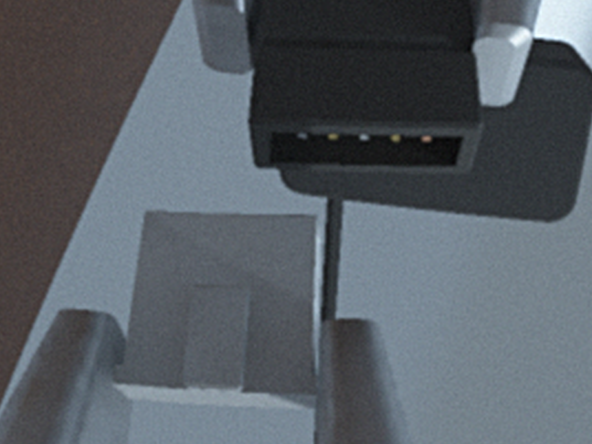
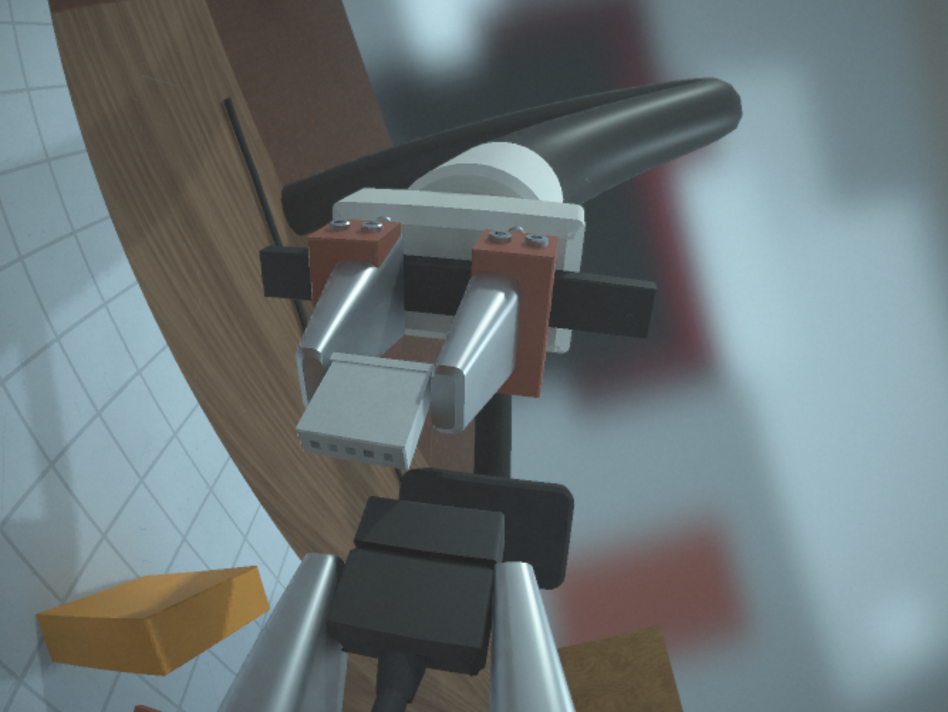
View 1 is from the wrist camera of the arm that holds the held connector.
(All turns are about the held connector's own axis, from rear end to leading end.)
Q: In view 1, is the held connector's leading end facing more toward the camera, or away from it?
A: Away
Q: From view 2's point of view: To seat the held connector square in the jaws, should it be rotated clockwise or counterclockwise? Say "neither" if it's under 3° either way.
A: neither
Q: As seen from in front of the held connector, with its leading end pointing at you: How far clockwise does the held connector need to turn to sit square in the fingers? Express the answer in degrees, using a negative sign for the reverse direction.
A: -0.1
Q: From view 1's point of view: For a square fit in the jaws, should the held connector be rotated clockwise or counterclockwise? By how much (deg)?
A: Clockwise, 0.1°
